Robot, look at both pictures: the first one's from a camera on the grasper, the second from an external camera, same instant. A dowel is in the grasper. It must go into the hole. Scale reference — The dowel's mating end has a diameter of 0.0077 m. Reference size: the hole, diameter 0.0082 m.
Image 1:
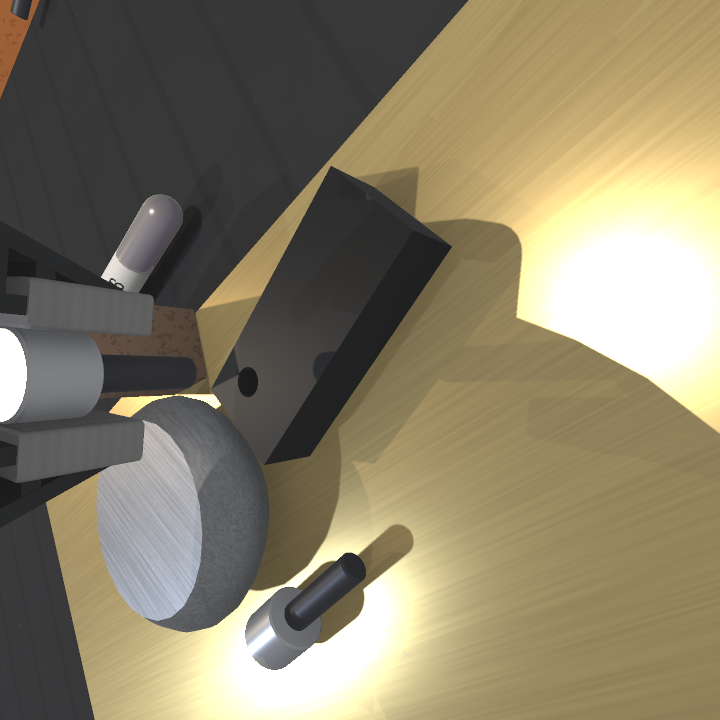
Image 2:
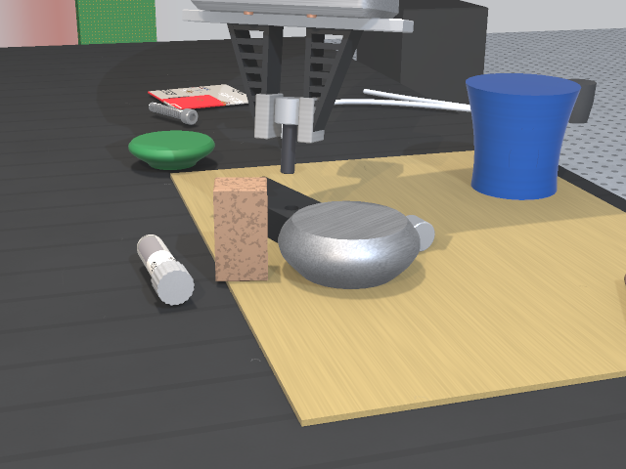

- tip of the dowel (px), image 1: [186, 372]
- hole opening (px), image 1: [247, 382]
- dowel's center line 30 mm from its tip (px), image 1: [60, 374]
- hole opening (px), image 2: [291, 207]
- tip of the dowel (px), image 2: [287, 173]
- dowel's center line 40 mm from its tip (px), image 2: [291, 98]
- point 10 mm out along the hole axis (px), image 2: [291, 190]
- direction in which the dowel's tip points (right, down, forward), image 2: [-0.05, 0.98, 0.20]
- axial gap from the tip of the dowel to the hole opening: 19 mm
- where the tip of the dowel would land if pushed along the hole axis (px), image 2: [287, 207]
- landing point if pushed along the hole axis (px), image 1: [249, 372]
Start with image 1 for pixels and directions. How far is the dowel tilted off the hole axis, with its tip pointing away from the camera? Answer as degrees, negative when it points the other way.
9.0
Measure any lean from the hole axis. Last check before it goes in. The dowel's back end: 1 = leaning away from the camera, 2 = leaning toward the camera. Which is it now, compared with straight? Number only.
2
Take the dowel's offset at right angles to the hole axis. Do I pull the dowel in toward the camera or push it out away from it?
Push it out away from the camera, 1 mm.
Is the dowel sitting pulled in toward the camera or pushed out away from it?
Pulled in toward the camera, 1 mm.
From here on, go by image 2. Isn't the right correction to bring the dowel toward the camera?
Yes
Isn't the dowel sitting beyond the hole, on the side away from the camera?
Yes
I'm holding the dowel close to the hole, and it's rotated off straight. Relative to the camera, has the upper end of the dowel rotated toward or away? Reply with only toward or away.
away
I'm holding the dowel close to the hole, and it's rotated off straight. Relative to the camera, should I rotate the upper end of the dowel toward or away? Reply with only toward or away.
toward
